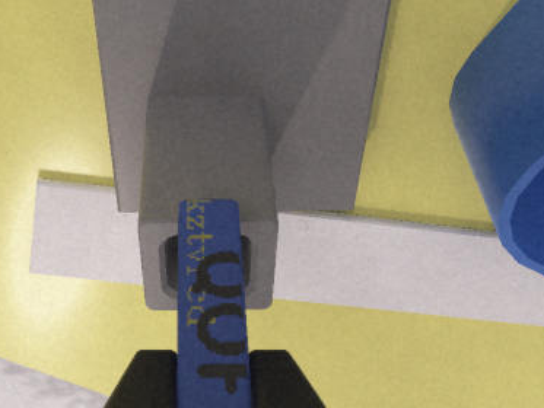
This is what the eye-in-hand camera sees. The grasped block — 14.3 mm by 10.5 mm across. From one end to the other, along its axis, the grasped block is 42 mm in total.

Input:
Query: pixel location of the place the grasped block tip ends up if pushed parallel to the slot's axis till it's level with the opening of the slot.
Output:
(207, 209)

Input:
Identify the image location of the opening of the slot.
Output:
(208, 268)

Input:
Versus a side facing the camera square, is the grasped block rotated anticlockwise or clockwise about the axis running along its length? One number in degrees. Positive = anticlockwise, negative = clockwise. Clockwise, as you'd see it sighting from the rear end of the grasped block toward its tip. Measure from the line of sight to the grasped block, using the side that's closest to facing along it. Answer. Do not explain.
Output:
-1.7

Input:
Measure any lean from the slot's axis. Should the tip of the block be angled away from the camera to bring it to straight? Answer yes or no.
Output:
yes

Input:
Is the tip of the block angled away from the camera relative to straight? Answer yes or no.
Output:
no

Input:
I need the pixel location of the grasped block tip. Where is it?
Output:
(207, 220)

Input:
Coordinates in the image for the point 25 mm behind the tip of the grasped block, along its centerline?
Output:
(212, 365)

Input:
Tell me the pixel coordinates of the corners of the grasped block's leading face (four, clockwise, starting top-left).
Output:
(183, 199), (233, 199), (230, 239), (183, 240)

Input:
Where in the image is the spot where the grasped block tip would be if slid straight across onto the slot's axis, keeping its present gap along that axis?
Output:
(208, 279)

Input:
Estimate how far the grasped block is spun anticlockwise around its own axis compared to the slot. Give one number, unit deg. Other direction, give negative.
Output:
-1.0

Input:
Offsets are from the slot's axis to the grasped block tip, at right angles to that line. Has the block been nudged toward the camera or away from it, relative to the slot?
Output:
Toward it

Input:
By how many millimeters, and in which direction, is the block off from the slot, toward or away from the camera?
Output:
18.8 mm toward the camera
